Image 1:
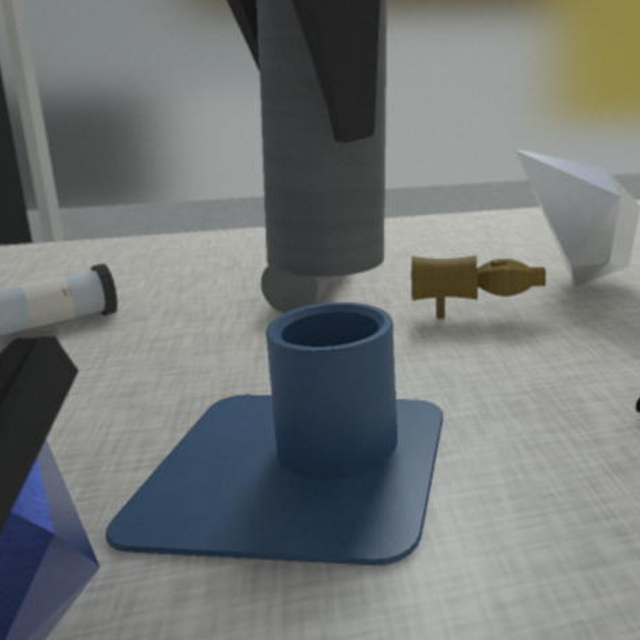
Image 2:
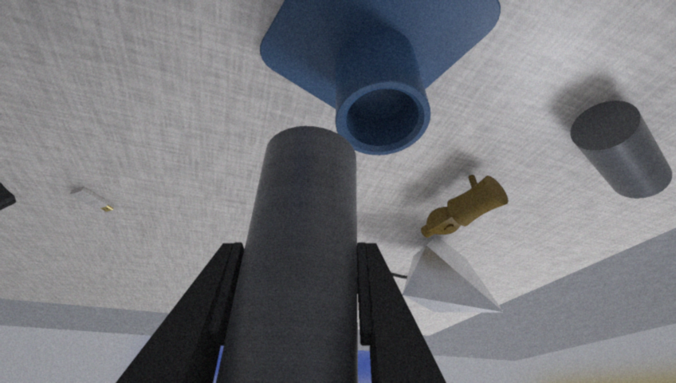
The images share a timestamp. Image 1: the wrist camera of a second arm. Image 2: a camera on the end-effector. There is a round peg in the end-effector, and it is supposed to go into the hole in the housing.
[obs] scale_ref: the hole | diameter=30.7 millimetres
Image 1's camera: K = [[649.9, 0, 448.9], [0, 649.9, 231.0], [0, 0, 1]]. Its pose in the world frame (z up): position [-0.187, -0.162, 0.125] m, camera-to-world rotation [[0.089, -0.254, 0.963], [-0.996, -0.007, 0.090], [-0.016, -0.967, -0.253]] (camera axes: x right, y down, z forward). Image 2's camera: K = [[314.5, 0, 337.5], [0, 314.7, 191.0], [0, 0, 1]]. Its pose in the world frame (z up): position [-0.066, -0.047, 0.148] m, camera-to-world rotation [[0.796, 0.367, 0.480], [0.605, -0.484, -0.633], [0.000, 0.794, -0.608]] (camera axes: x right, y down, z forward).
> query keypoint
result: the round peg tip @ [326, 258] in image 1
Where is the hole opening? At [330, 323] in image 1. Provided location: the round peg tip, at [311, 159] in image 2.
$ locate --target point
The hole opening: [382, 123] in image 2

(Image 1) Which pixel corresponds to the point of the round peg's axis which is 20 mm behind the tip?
[325, 183]
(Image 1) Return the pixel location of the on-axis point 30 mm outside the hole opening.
[324, 232]
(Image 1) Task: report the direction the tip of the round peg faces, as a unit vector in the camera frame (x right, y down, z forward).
[-0.04, 0.97, 0.25]
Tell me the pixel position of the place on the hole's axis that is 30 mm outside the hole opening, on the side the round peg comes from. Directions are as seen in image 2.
[389, 177]
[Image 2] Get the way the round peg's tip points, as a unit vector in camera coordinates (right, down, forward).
[0.03, -0.82, 0.57]
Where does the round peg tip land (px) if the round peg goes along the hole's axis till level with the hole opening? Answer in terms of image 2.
[315, 102]
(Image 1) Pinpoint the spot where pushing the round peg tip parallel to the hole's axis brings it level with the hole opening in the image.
[333, 364]
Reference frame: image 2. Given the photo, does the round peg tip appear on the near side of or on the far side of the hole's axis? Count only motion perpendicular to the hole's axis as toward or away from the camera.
Near side
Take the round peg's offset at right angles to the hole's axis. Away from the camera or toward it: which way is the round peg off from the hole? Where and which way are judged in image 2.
toward
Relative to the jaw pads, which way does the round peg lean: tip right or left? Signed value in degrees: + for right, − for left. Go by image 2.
2
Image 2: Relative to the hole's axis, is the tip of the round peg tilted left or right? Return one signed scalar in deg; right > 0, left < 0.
2
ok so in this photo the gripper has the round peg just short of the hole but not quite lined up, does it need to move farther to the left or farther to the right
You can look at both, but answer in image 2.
farther to the right
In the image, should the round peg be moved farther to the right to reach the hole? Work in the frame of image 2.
Yes
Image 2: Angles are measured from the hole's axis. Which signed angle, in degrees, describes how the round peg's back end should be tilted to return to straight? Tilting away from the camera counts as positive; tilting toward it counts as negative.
-2°
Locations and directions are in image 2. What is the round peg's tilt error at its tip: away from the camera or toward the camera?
The tip is off by 2° toward the camera.
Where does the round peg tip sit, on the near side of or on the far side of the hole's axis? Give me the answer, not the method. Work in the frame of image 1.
Near side
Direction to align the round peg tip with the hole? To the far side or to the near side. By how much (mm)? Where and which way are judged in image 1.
Far side, 30 mm
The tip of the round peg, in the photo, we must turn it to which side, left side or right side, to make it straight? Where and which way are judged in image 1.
right
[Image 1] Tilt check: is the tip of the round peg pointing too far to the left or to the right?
left
